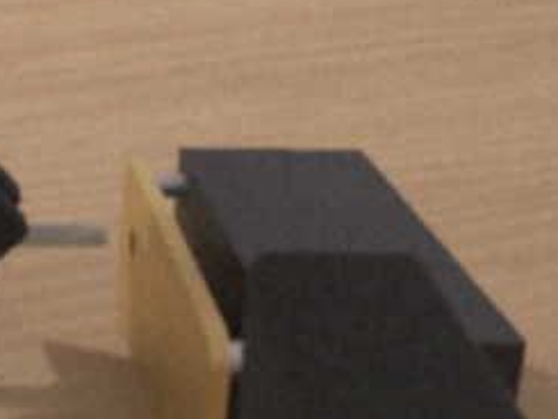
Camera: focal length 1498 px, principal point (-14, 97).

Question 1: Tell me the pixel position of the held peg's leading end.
(104, 235)
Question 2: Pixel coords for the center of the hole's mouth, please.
(132, 242)
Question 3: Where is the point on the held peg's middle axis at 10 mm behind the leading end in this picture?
(55, 235)
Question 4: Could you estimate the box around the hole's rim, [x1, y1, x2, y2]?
[130, 229, 134, 255]
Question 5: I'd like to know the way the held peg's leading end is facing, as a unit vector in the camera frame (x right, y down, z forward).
[0.99, 0.02, 0.11]
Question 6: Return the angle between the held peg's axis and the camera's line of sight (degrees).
79
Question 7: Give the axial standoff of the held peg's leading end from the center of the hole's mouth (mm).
4.8
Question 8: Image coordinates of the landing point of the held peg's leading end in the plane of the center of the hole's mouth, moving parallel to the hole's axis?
(128, 236)
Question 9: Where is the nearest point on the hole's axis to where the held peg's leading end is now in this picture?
(108, 242)
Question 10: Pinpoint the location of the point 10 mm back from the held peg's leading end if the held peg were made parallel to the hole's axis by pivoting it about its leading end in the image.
(55, 235)
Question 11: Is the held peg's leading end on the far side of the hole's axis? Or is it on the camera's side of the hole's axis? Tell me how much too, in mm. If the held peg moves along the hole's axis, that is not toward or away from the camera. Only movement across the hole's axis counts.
Unclear from this view: somewhere between 1.0 mm to the far side and 12.0 mm to the far side. I'd look again from closer, or from another side.
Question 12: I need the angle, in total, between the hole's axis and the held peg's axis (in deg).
2
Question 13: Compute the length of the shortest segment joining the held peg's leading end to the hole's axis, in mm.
4.6
